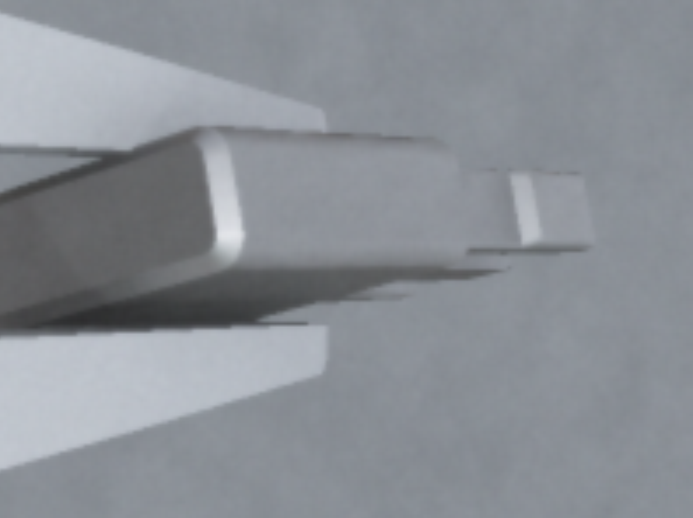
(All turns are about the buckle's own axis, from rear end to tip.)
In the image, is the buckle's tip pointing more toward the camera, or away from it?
Away
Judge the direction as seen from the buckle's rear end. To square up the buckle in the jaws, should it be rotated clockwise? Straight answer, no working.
Yes
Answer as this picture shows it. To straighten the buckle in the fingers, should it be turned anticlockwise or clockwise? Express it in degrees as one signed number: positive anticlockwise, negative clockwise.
-13
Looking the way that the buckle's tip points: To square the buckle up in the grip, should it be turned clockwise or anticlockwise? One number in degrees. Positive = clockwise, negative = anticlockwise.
13
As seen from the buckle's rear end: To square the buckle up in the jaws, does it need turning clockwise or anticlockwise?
Clockwise
